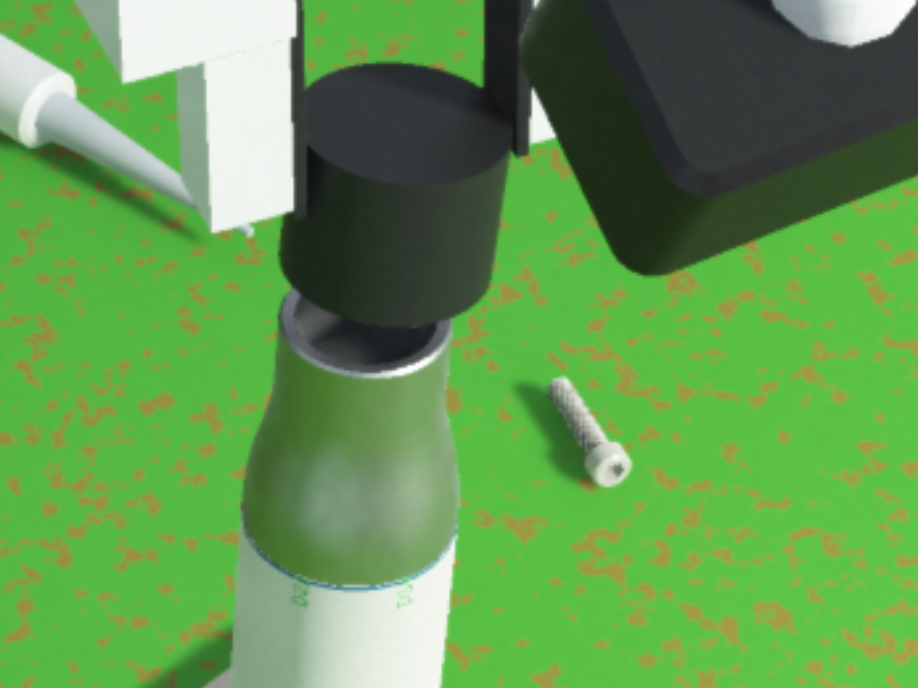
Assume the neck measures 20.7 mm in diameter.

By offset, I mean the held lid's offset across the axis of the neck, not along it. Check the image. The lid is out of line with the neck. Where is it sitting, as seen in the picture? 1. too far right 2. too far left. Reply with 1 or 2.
1
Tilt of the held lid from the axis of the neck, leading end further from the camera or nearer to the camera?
Nearer
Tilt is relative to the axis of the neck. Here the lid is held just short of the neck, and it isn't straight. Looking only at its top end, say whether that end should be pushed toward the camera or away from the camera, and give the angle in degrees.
Toward the camera, 5°
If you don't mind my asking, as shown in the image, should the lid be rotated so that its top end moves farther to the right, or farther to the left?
Its top end should move 2° farther to the left.
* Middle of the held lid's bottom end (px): (385, 265)
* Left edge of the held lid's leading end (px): (278, 253)
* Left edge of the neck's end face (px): (282, 310)
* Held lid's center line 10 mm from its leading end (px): (394, 194)
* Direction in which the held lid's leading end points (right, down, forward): [-0.06, 0.75, 0.65]
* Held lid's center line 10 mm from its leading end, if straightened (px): (390, 198)
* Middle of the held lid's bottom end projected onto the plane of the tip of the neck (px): (380, 318)
